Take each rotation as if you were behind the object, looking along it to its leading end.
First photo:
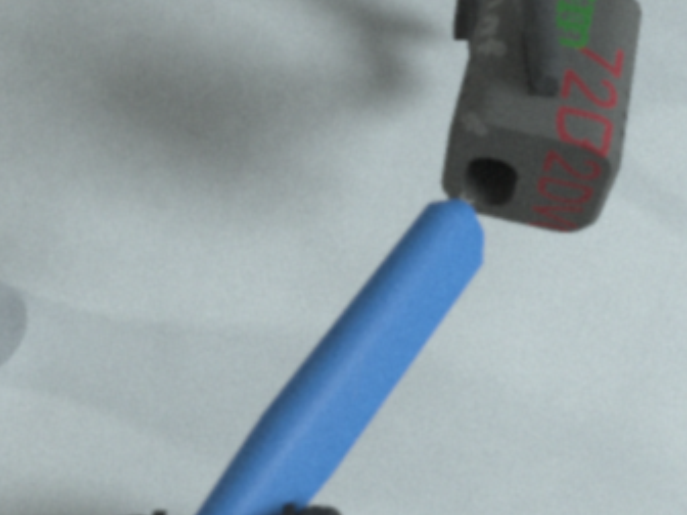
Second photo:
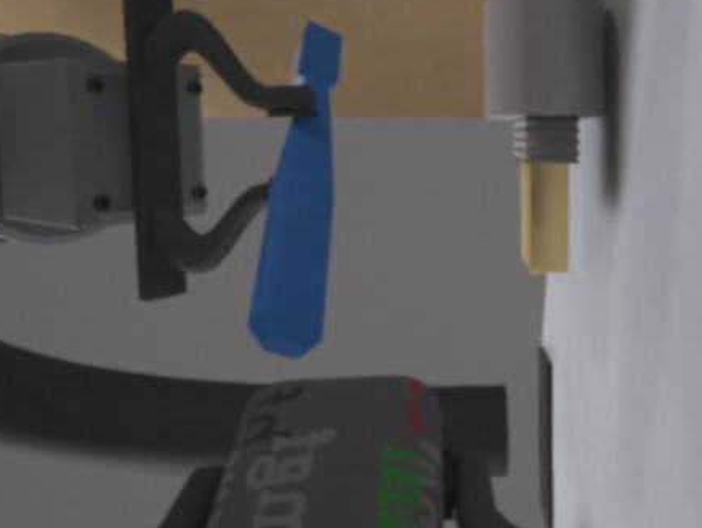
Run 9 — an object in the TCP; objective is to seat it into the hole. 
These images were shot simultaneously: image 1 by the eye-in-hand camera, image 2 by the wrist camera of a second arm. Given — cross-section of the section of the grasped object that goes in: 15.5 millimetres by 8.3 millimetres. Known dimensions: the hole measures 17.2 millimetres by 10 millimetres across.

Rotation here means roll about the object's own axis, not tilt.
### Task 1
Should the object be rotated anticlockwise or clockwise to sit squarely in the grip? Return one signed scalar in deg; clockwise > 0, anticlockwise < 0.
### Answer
+31
